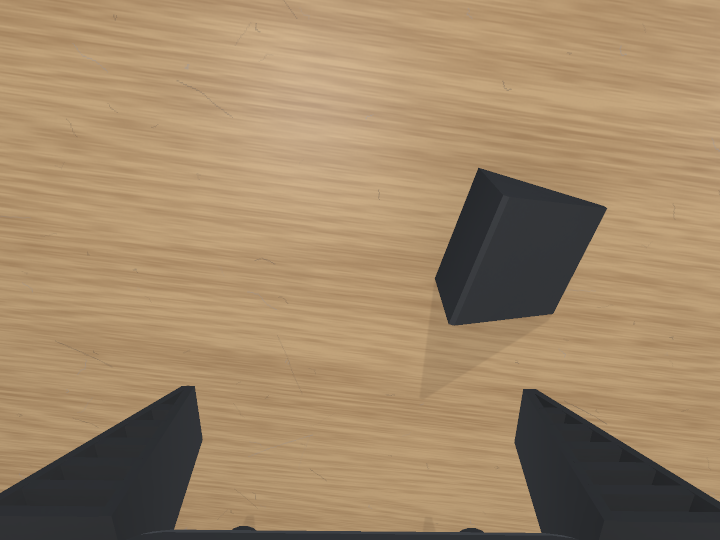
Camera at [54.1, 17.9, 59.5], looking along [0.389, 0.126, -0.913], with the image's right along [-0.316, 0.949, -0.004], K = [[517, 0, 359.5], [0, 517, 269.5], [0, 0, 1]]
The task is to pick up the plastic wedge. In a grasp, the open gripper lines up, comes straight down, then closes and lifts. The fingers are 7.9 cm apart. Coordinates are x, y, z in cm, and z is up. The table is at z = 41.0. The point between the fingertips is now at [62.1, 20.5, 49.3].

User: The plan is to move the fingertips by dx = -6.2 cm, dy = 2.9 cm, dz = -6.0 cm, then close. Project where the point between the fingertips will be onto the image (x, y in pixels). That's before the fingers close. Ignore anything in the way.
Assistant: [508, 162]

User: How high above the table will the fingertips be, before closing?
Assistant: 2.4 cm

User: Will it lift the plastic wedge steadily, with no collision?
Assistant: No.

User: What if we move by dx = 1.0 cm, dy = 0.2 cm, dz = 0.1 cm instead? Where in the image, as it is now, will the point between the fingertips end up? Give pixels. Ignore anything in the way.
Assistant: [352, 446]

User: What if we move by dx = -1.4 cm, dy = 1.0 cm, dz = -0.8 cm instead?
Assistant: [413, 359]

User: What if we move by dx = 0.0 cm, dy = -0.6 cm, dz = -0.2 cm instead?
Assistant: [337, 403]

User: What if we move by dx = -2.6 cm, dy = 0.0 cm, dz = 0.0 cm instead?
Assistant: [395, 327]

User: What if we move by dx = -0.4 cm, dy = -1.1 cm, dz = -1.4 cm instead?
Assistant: [323, 357]

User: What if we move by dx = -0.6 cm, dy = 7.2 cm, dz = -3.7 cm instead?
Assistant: [577, 380]

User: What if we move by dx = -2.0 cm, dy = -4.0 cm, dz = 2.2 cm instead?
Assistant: [186, 357]

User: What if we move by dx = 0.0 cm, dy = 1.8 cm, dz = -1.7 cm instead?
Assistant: [418, 391]
